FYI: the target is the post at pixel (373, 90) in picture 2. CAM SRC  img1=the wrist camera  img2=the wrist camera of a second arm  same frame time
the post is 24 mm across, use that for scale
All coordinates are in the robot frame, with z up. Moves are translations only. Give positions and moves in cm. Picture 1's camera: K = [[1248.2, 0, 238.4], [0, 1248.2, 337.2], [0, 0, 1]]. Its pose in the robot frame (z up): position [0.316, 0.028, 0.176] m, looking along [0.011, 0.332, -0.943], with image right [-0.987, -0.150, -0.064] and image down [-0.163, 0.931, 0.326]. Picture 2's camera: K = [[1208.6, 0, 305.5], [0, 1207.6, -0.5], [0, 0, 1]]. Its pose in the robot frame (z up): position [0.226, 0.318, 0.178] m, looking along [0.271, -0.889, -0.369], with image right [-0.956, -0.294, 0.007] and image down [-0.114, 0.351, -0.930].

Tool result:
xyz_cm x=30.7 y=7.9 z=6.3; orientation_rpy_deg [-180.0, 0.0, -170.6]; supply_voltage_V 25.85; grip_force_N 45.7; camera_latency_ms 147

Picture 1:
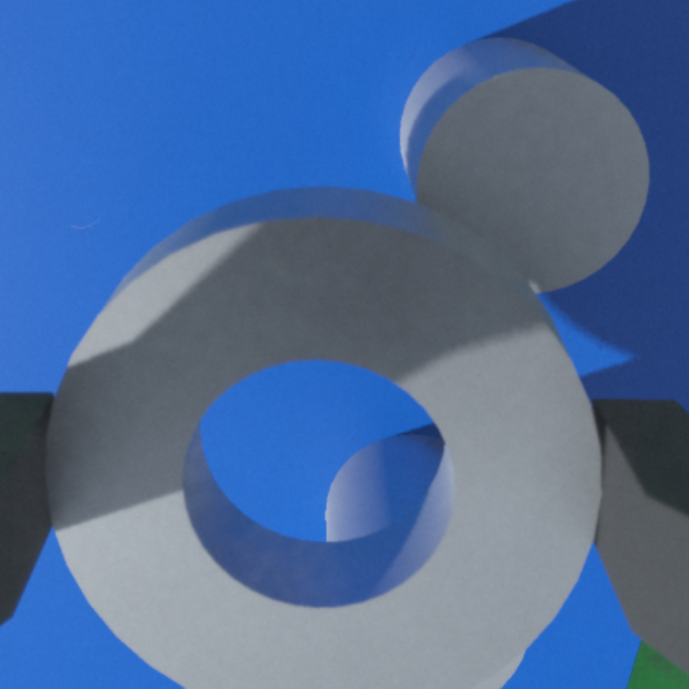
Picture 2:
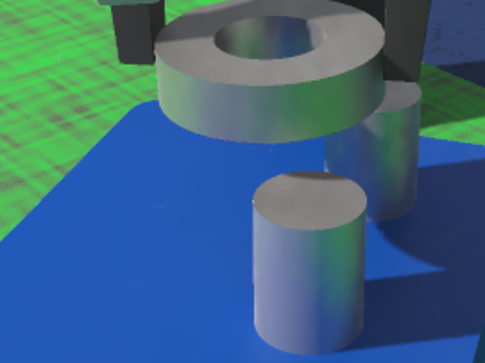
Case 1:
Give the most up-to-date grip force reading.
45.7 N

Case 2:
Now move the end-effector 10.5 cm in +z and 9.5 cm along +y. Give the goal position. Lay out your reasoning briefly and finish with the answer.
Now at x=30.7 y=7.9 z=6.3
Move by x=0.0 y=9.5 z=10.5
x: 30.7 + 0.0 = 30.7
y: 7.9 + 9.5 = 17.4
z: 6.3 + 10.5 = 16.8
So: x=30.7 y=17.4 z=16.8

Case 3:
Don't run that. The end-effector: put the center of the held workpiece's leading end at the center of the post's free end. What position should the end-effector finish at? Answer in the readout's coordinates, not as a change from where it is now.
x=29.0 y=5.2 z=5.3
